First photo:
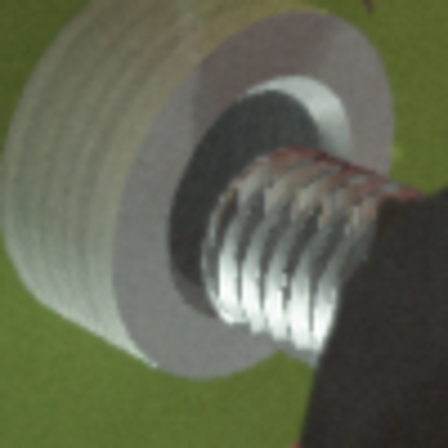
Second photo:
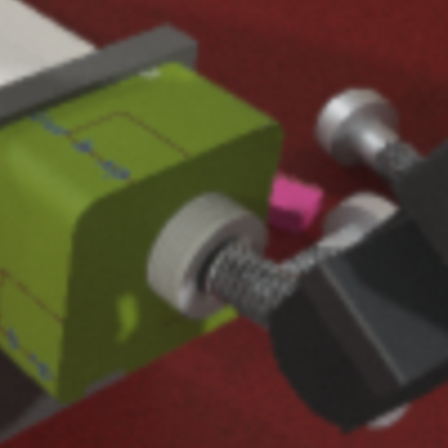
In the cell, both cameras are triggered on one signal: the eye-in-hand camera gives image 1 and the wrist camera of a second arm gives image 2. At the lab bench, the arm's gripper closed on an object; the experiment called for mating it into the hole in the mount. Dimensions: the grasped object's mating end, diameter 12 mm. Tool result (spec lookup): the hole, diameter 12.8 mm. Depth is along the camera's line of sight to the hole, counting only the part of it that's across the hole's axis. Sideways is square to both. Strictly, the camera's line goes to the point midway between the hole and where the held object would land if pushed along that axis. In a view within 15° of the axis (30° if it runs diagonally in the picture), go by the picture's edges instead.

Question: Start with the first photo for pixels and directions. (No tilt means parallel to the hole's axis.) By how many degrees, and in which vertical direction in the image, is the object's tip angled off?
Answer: 3° down
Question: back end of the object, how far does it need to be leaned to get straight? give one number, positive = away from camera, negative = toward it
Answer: +8°
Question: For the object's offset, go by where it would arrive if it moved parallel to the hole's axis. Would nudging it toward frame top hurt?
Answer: No
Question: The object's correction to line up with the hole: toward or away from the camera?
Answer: Toward
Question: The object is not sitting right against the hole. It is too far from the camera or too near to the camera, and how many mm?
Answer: Too far from the camera, by 0.8 mm.
